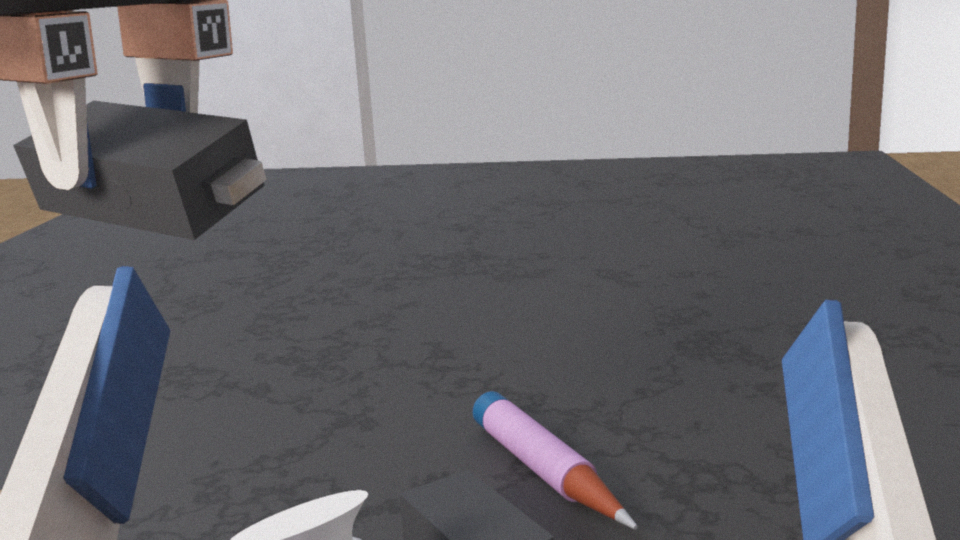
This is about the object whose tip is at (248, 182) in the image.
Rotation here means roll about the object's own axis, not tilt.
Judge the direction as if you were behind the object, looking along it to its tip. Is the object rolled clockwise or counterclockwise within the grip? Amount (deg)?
16° clockwise
